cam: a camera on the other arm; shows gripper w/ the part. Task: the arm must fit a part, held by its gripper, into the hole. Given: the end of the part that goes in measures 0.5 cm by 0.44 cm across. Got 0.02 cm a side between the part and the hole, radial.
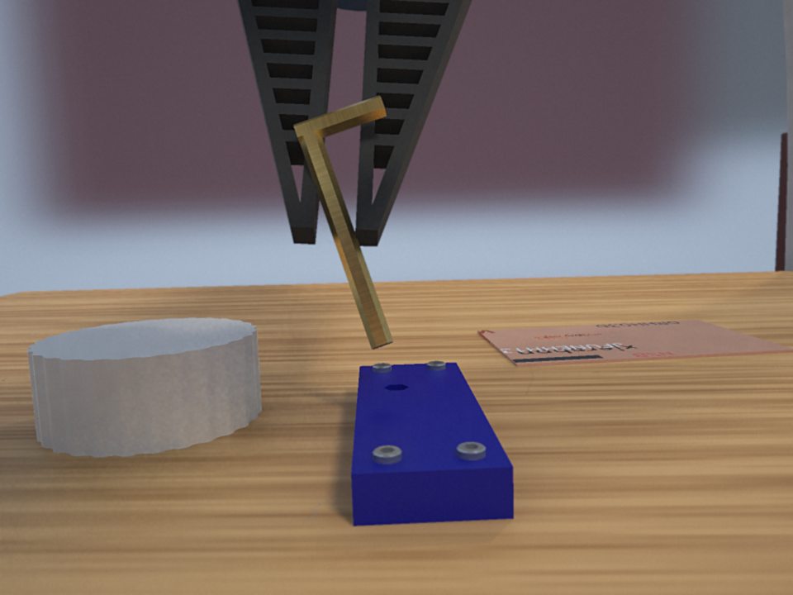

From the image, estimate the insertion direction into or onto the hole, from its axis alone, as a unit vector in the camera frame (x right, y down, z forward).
[0.03, 0.99, 0.14]

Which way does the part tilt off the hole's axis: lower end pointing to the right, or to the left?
Right

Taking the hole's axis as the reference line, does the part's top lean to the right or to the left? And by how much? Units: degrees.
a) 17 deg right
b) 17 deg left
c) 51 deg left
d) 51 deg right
b

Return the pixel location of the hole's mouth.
(396, 387)

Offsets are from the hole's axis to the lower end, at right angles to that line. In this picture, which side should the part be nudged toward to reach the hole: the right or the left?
It should be nudged toward the right.

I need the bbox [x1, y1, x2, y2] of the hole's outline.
[384, 384, 408, 390]

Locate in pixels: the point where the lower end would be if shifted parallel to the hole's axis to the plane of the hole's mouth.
(384, 387)

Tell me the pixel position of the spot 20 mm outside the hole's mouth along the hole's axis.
(393, 296)

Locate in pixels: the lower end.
(382, 346)

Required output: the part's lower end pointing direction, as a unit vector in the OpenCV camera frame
[0.33, 0.94, -0.08]

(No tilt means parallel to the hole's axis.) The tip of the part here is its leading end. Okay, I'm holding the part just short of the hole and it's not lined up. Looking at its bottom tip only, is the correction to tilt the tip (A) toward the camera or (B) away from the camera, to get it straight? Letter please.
B

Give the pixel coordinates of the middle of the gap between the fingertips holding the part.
(335, 237)

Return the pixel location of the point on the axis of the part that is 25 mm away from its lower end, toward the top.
(345, 238)
